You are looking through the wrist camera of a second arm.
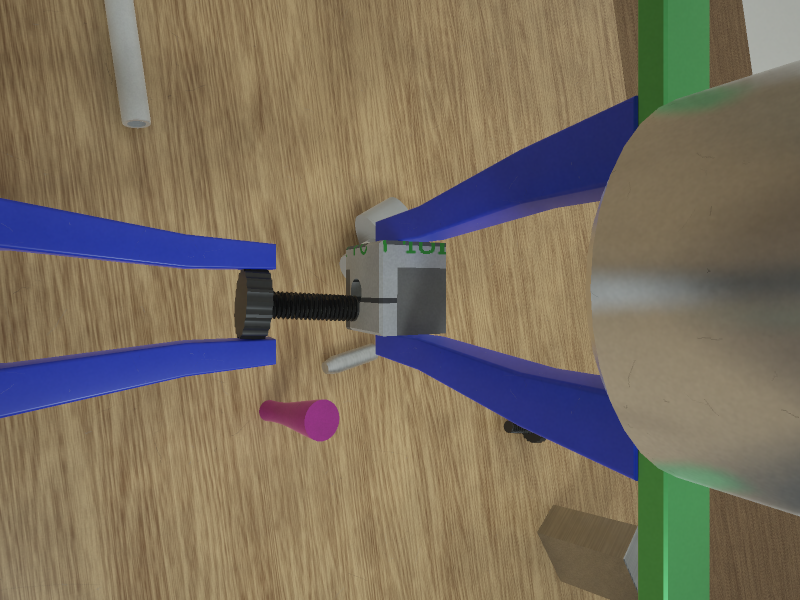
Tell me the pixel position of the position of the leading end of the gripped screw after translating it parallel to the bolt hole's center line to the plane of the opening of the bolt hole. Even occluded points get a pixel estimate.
[356, 308]
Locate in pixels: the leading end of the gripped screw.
[355, 308]
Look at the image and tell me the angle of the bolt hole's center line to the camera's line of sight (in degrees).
68 deg
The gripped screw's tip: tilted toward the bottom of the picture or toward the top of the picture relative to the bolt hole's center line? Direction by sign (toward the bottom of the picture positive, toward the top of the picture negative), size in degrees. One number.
3
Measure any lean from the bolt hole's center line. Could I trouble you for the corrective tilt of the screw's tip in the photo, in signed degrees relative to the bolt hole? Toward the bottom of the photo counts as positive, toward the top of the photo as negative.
-3°
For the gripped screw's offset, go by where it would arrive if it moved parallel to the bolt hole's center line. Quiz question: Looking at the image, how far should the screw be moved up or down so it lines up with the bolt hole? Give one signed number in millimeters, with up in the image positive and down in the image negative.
+6.0 mm
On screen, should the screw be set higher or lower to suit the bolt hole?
higher
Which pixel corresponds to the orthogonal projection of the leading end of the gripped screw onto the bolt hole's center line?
[355, 292]
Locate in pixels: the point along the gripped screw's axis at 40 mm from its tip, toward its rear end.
[245, 303]
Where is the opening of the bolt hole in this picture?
[356, 292]
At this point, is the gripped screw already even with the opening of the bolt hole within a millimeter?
Yes
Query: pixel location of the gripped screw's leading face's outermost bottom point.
[354, 321]
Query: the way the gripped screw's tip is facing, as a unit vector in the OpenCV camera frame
[0.89, 0.06, 0.45]
